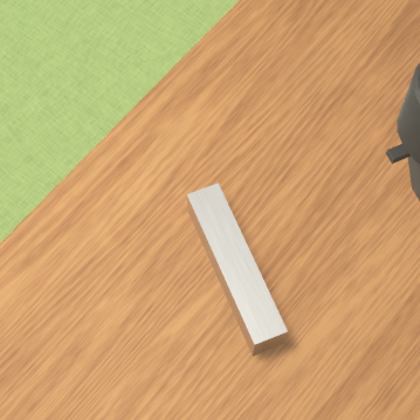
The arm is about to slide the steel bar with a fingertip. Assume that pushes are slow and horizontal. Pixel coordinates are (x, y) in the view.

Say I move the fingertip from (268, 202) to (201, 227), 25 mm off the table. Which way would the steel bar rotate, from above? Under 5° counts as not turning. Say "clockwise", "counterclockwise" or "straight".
counterclockwise
